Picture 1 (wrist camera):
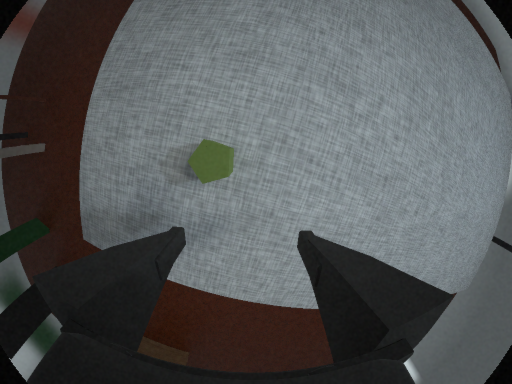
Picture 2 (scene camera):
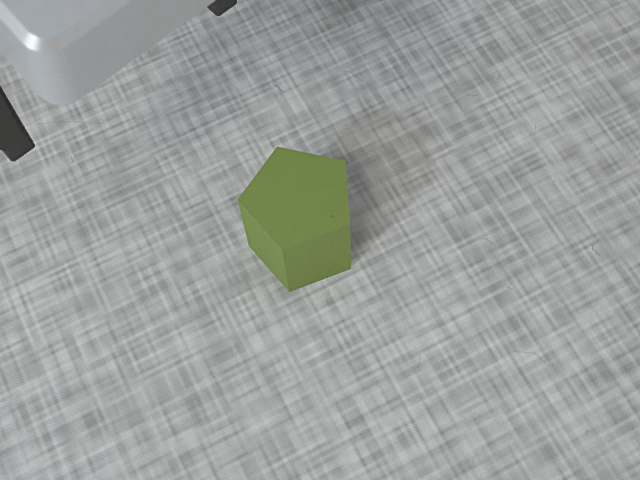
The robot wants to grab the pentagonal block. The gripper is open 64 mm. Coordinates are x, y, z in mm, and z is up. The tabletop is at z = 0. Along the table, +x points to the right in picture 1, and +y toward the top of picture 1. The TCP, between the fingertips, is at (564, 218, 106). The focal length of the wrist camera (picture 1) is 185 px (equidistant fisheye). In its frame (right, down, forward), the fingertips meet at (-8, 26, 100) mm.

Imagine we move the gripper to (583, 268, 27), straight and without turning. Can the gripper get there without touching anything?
No

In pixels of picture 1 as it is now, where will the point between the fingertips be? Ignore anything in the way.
(265, 146)

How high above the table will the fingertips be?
27 mm

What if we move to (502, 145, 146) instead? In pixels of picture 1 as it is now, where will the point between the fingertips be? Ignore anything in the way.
(151, 351)

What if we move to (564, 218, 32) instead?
(245, 201)

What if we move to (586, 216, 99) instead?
(277, 235)

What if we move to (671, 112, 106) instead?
(357, 325)

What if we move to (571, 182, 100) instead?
(253, 281)

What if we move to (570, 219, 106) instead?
(251, 238)

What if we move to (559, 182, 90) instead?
(236, 271)

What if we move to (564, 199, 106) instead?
(241, 266)
